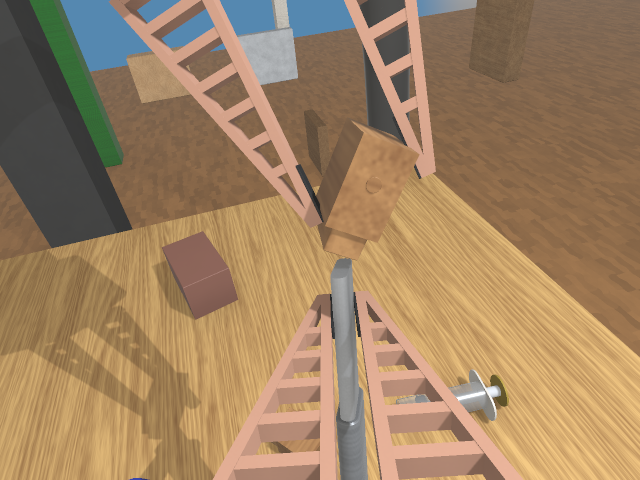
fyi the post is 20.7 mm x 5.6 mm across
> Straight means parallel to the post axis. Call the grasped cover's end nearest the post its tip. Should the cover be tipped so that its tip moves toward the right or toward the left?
Its tip should move toward the right.

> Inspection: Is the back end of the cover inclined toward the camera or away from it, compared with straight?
The back end is inclined 6° toward the camera.

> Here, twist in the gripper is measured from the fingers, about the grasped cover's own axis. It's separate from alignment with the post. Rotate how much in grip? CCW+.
-16°

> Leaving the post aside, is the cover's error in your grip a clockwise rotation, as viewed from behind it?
No

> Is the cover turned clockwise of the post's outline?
No.

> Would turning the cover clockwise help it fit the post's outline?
Yes.

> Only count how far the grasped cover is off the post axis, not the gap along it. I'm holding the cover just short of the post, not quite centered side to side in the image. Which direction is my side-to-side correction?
Rightward.

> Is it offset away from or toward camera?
Away
